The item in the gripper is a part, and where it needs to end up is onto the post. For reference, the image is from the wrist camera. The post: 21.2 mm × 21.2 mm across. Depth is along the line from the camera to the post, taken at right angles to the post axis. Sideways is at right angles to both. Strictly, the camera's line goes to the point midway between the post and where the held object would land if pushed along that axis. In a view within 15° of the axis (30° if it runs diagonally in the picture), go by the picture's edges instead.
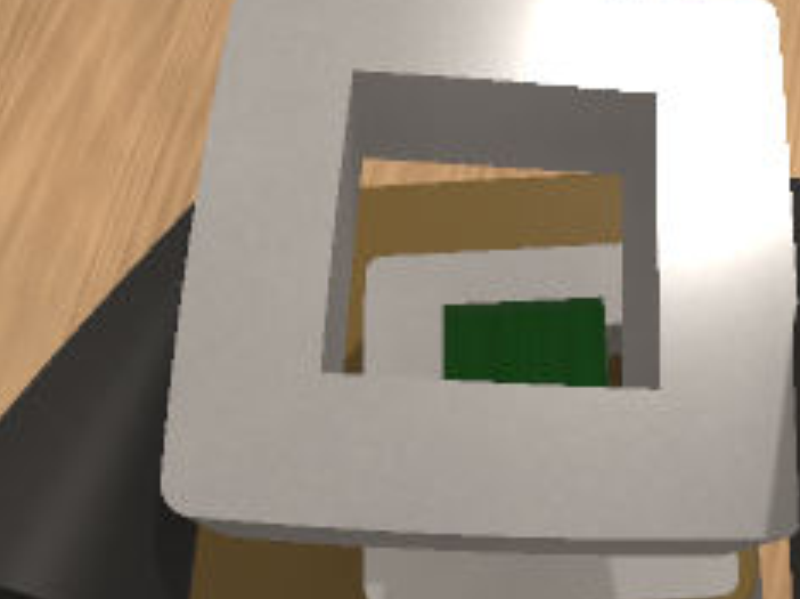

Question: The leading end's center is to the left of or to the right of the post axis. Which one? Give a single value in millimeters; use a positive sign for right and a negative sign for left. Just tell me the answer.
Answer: 0

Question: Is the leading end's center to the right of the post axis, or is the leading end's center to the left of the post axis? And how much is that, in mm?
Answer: 0 mm

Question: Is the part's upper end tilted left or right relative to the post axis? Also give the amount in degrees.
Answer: right, 9.7°

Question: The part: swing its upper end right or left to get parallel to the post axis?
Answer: left

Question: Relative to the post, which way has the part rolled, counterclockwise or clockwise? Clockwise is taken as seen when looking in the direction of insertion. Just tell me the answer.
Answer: clockwise

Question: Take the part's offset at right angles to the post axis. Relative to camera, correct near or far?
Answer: Near

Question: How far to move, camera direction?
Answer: 6 mm toward the camera.
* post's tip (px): [523, 376]
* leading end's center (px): [486, 291]
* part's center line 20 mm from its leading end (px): [498, 223]
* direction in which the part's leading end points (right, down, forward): [-0.18, 0.35, 0.92]
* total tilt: 10.2°
